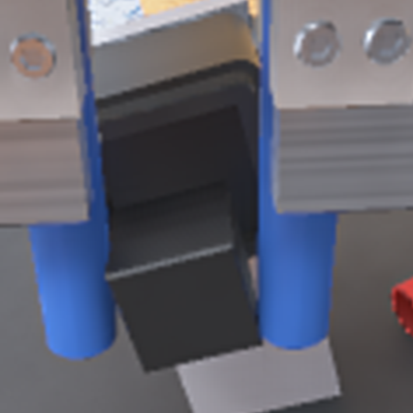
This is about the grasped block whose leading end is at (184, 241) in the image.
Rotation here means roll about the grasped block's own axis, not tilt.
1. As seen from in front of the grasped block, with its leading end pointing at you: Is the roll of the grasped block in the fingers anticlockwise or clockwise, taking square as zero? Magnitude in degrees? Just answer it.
14° clockwise
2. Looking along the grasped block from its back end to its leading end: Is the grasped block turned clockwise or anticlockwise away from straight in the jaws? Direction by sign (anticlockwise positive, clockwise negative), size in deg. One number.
14
